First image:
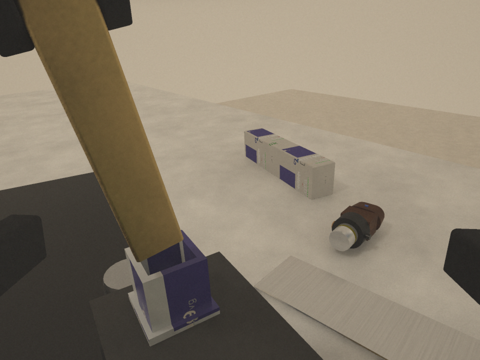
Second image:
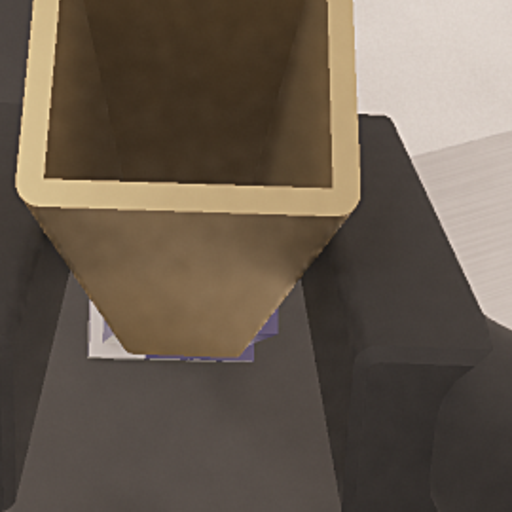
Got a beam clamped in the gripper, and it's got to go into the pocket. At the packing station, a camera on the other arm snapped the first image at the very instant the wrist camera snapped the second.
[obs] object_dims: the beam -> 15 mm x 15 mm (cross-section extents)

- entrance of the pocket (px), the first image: [164, 253]
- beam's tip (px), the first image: [154, 238]
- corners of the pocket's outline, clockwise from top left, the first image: [133, 249], [178, 234], [196, 257], [148, 275]
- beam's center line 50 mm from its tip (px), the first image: [86, 78]
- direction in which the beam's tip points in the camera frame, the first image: [0.20, 0.84, 0.50]
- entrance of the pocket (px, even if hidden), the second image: [200, 249]
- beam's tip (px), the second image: [184, 293]
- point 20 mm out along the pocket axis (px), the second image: [232, 221]
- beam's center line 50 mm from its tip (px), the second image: [186, 214]
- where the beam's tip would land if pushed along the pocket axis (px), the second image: [168, 305]
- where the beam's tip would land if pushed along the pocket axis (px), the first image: [159, 269]

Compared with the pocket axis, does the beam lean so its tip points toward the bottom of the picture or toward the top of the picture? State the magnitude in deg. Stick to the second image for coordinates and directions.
up, 1°

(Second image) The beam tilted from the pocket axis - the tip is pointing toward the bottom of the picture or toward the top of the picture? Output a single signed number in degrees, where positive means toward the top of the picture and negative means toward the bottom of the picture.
1

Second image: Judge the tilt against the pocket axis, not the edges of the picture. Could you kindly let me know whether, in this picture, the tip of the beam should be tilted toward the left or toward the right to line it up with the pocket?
The tip should be tilted toward the left.

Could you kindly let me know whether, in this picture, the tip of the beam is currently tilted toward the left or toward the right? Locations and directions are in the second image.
The tip is tilted toward the right.

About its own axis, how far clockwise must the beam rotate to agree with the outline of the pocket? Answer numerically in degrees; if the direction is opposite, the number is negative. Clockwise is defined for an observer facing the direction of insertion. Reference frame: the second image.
-1

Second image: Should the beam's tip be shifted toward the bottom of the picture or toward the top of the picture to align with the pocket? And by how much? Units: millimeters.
up, 7.7 mm

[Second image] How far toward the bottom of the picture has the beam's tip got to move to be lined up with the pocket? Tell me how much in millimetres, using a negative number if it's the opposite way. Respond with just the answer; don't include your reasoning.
-7.7

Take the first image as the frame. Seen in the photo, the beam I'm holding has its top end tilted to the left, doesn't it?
Yes

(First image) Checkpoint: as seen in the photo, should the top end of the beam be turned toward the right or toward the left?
right
